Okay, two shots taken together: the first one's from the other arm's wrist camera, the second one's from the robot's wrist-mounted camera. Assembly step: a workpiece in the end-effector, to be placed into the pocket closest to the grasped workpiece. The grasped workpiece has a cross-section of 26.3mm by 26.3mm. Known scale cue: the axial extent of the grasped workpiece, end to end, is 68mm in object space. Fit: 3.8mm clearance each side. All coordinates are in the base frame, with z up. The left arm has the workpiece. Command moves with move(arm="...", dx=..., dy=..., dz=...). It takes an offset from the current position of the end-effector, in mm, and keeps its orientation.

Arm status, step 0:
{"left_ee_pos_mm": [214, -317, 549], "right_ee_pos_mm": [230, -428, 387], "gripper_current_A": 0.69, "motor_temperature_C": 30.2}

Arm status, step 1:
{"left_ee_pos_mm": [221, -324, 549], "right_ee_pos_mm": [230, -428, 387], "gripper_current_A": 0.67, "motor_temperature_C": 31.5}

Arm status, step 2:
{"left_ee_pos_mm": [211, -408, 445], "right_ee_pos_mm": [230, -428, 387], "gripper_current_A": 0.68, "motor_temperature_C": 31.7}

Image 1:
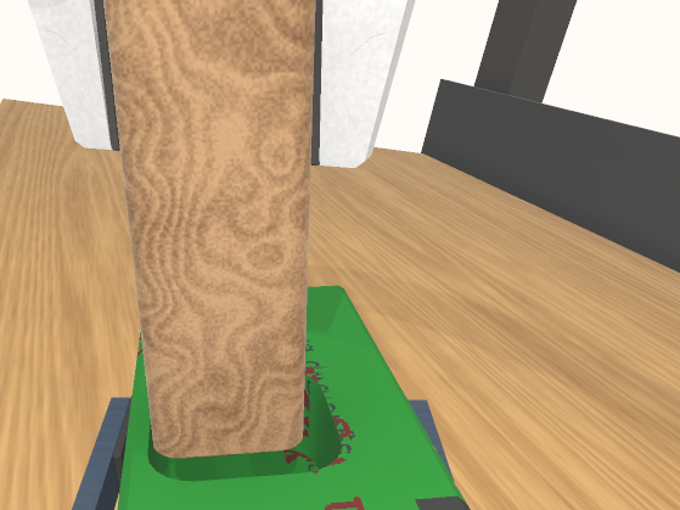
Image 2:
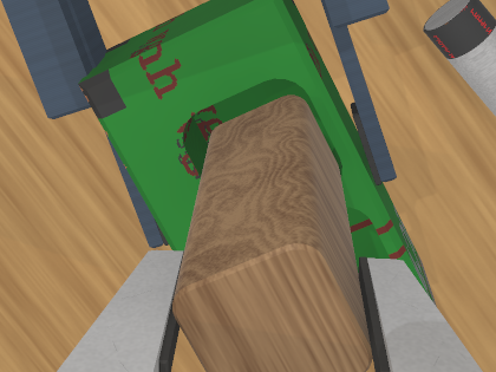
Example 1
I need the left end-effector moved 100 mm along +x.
move(arm="left", dx=100, dy=0, dz=0)
